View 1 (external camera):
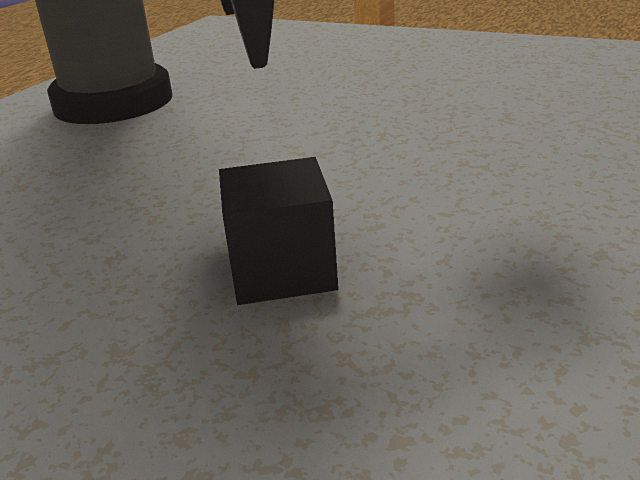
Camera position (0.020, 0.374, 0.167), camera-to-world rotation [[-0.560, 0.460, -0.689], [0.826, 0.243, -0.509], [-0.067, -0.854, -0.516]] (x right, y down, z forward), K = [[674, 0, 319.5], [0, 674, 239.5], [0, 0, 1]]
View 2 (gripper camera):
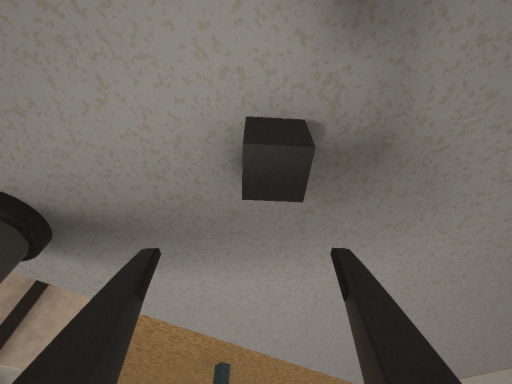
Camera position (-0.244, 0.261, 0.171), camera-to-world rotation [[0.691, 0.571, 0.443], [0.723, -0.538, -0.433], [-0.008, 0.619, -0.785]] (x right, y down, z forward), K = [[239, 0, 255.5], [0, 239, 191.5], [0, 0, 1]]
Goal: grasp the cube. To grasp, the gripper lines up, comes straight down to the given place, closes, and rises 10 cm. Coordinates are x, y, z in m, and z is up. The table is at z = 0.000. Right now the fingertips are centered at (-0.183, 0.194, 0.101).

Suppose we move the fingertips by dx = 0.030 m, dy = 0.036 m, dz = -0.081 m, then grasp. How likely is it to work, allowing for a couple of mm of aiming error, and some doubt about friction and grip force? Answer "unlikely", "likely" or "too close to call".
unlikely
